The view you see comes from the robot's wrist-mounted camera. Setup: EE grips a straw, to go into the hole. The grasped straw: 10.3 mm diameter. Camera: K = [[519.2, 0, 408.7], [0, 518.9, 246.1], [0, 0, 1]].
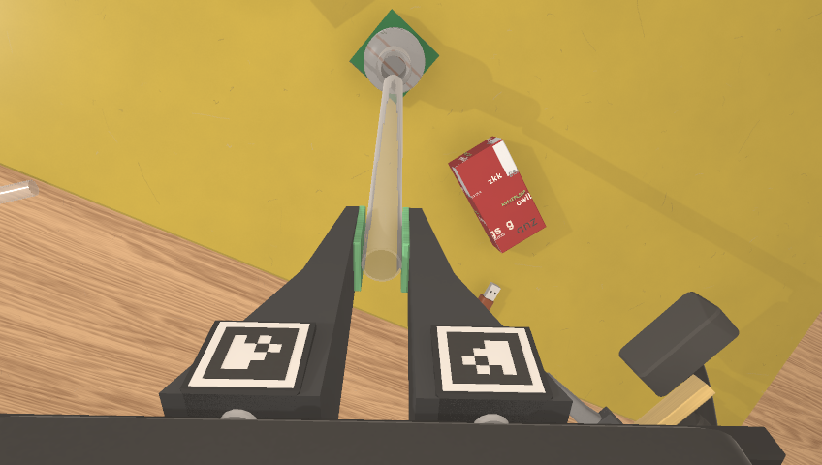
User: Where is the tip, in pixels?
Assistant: (393, 84)
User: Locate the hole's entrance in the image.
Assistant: (393, 69)
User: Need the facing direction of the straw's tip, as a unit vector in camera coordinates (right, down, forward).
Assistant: [-0.01, -0.53, 0.85]
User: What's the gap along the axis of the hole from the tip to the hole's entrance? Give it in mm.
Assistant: Can't tell exactly from nearly end-on: roughly 0 to 20 mm. A look from the side would help.
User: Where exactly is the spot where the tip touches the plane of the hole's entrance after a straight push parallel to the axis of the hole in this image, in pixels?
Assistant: (393, 83)
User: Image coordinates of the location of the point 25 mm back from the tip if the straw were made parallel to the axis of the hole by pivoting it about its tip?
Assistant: (392, 91)
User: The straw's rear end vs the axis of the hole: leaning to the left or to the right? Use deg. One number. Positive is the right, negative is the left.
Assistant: -1
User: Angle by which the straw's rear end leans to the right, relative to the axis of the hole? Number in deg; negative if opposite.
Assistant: -1
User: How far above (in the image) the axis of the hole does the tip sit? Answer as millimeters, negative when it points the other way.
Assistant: -7
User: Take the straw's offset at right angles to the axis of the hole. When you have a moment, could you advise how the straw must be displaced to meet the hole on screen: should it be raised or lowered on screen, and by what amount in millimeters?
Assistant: Raised, 7 mm
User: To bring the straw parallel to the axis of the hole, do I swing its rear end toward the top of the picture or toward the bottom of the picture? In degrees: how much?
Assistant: Up, 7 degrees
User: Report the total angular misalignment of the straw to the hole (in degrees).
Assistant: 7 degrees
